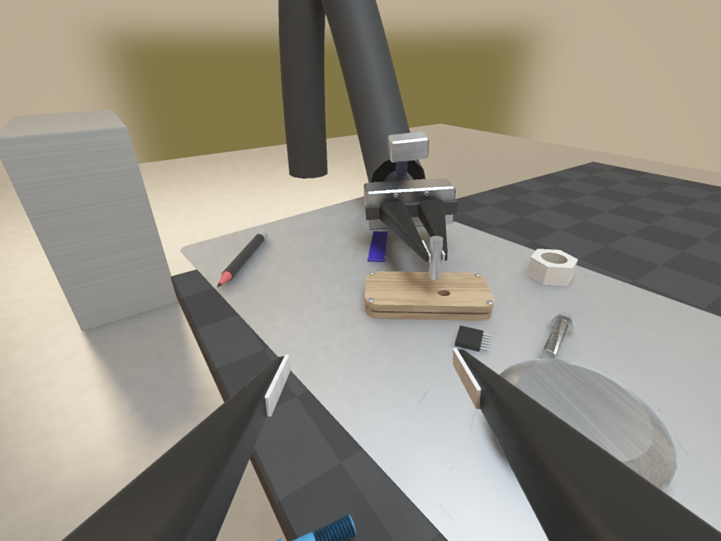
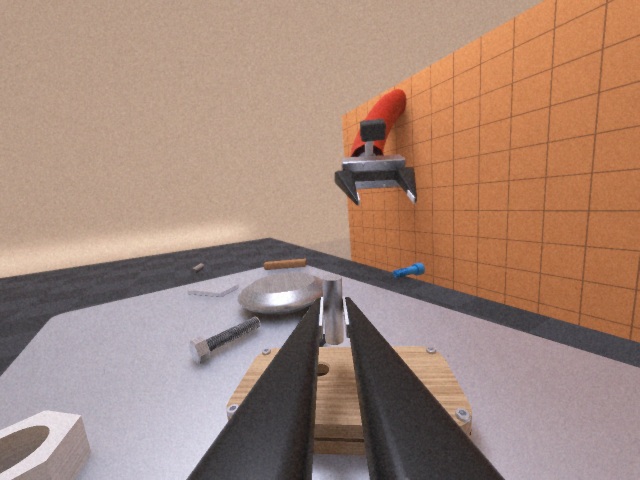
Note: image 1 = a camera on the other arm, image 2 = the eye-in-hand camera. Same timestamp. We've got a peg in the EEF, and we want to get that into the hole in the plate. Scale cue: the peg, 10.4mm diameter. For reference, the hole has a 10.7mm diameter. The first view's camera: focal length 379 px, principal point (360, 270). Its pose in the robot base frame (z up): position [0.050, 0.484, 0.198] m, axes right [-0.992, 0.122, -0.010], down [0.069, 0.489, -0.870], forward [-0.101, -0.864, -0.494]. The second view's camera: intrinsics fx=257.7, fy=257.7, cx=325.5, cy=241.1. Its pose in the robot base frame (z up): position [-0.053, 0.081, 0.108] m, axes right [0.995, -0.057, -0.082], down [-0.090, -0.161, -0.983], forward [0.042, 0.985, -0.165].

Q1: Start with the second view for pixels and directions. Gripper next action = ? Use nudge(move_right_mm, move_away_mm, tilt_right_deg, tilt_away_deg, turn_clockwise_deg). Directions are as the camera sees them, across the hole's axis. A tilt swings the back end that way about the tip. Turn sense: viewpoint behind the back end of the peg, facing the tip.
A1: nudge(-9.8, -0.1, -2, 2, 0)
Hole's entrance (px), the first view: (443, 292)
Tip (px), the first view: (434, 276)
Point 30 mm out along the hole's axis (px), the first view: (447, 262)
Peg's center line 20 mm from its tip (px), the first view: (435, 256)
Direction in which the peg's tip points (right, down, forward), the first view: [0.05, 0.88, 0.47]
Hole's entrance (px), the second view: (319, 368)
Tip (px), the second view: (334, 339)
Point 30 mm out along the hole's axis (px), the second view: (314, 318)
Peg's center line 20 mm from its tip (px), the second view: (333, 305)
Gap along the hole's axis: 0.0166 m
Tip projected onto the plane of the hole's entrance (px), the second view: (336, 366)
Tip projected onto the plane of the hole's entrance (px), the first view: (432, 293)

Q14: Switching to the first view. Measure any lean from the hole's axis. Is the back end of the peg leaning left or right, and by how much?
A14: Left, 2°

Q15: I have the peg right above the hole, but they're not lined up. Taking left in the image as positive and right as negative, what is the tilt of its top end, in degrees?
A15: 2°

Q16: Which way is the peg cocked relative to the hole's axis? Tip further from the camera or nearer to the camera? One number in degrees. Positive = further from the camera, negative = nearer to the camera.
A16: -1
